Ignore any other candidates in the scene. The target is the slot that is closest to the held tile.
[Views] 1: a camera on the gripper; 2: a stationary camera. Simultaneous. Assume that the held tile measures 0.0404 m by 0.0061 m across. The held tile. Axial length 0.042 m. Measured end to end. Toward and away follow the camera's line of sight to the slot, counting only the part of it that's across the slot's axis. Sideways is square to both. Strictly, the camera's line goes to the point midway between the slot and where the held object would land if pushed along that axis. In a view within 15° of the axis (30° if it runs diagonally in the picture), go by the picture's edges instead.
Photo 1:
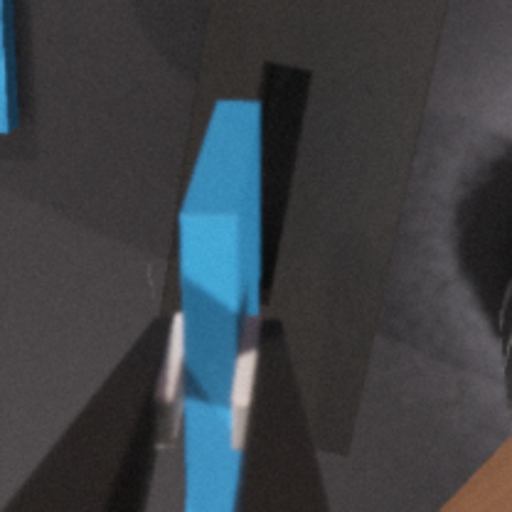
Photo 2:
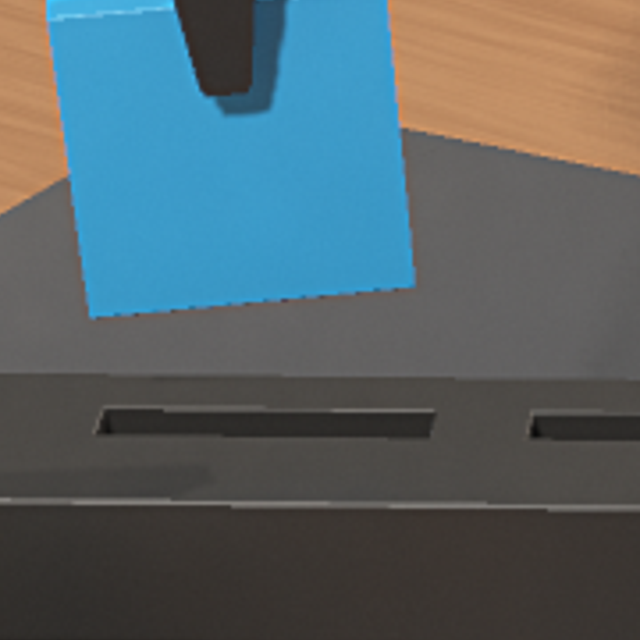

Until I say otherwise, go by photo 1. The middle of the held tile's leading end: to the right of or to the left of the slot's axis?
left
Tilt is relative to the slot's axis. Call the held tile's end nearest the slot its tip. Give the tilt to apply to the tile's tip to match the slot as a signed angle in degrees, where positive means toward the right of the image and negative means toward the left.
+7°
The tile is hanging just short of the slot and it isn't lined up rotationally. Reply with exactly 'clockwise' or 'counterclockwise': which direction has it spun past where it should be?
counterclockwise
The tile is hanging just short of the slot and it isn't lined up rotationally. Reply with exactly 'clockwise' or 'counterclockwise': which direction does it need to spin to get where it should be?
clockwise
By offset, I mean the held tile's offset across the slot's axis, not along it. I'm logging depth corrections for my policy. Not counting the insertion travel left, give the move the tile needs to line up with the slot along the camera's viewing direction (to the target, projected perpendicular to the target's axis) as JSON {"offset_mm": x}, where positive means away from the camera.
{"offset_mm": -1}
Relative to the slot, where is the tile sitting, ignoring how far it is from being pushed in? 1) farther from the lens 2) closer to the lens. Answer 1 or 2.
1
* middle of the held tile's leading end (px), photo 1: (238, 229)
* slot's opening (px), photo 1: (265, 188)
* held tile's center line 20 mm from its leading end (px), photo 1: (227, 292)
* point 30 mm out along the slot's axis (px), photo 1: (229, 258)
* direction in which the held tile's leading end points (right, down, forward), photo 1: [0.02, -0.30, 0.95]
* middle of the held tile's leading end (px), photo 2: (252, 291)
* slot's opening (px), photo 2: (265, 422)
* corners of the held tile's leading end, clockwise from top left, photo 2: (89, 294), (412, 263), (415, 288), (90, 319)
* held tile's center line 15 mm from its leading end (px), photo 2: (239, 185)
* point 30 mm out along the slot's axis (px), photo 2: (250, 202)
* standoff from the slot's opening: 18 mm
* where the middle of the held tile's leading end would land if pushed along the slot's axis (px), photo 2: (260, 418)
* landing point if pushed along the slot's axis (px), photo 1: (258, 191)
